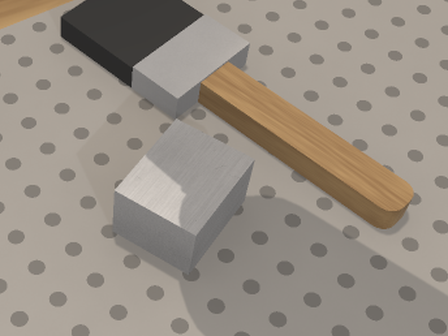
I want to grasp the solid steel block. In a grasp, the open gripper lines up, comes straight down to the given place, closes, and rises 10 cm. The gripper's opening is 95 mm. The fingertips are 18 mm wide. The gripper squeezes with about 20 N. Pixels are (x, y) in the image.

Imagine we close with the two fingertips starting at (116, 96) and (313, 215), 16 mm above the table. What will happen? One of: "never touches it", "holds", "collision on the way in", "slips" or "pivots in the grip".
holds
